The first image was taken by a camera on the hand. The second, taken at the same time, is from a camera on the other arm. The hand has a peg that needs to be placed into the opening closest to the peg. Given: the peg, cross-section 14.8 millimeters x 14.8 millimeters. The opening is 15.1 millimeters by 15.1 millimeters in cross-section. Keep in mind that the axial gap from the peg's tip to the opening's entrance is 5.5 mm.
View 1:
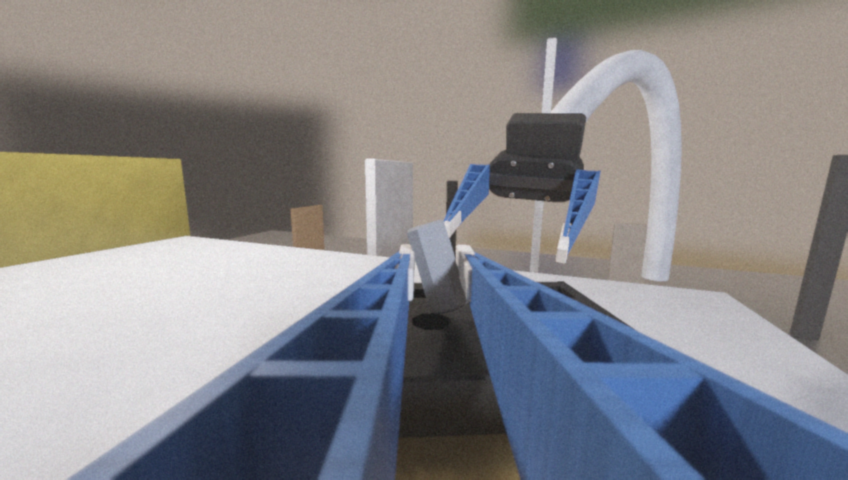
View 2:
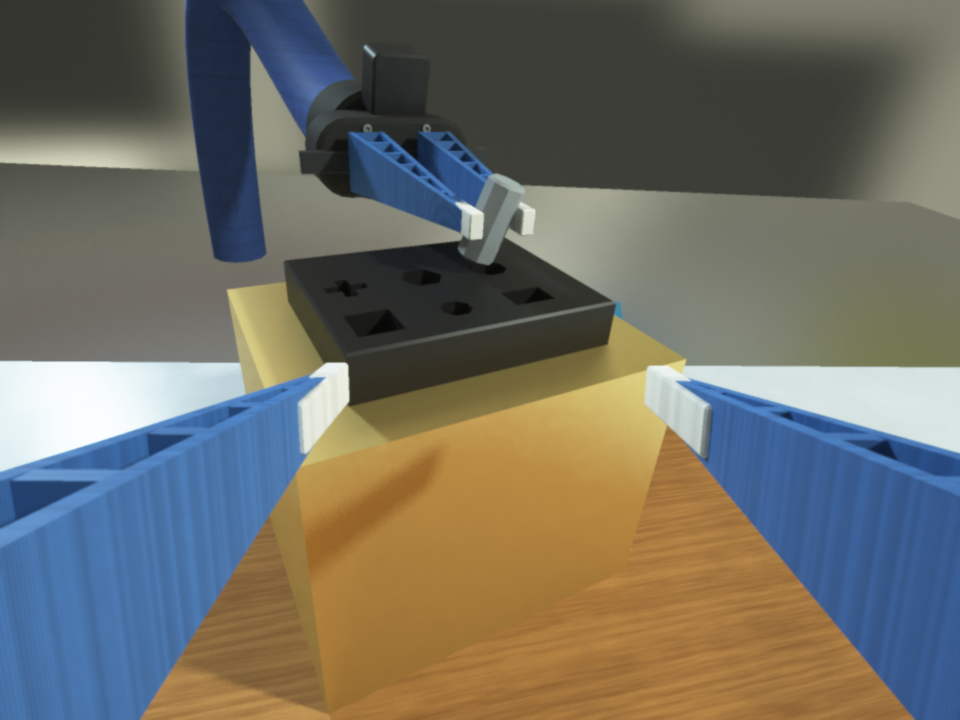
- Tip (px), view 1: (449, 307)
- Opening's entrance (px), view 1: (431, 321)
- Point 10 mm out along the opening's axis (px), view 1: (431, 297)
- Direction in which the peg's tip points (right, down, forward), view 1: [0.29, 0.96, 0.03]
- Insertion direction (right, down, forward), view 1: [-0.01, 0.98, 0.20]
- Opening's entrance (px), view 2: (488, 268)
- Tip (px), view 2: (474, 257)
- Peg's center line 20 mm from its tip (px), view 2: (493, 214)
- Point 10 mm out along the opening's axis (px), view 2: (489, 245)
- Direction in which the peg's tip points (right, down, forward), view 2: [-0.39, 0.79, 0.47]
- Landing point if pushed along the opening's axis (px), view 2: (473, 269)
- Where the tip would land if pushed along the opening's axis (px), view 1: (449, 321)

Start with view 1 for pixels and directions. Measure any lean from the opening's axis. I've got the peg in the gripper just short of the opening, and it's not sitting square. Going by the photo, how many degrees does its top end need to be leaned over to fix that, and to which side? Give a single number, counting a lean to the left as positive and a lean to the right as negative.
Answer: -18°

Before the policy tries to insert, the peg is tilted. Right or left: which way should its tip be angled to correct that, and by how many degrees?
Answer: Left, 18 degrees

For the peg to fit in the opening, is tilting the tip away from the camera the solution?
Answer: Yes

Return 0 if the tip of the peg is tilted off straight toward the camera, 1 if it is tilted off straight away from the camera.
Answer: 0

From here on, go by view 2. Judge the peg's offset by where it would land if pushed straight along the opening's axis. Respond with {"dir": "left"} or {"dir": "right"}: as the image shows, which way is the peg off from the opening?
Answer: {"dir": "left"}

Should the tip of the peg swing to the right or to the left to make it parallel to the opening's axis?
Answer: Right

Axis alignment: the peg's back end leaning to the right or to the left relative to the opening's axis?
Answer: Right
